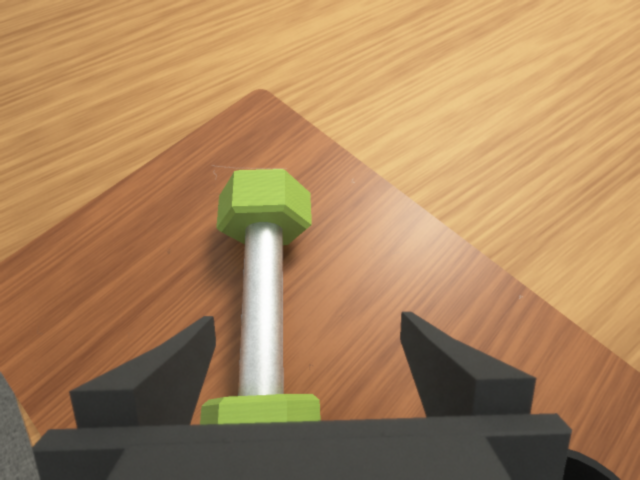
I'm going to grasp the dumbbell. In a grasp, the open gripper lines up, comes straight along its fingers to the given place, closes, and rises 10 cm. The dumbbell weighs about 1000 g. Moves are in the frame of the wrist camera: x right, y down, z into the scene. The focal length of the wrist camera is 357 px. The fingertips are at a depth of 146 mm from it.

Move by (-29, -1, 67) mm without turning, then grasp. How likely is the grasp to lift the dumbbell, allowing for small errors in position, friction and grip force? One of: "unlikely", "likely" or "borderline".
likely

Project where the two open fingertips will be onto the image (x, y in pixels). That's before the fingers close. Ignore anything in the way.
(198, 299) and (326, 296)

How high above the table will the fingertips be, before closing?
29 mm
